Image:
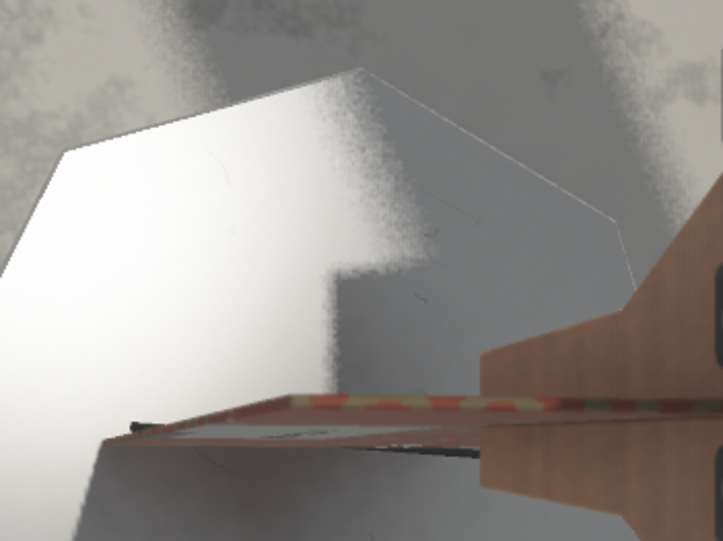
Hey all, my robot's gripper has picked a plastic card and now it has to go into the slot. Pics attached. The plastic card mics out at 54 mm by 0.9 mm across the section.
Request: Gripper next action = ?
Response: Turn the plastic card 4° clockwise, as seen from its tail end. Shift the plastic card 4 mm further from the camera. Then slide it straight in.
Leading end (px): (286, 444)
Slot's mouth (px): (312, 440)
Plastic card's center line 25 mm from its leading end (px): (348, 438)
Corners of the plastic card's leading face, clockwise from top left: (111, 439), (450, 442), (450, 447), (111, 446)
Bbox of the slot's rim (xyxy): [136, 421, 477, 458]
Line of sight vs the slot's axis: 19°
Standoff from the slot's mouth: 1 mm
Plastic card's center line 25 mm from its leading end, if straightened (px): (348, 438)
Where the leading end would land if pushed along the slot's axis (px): (283, 444)
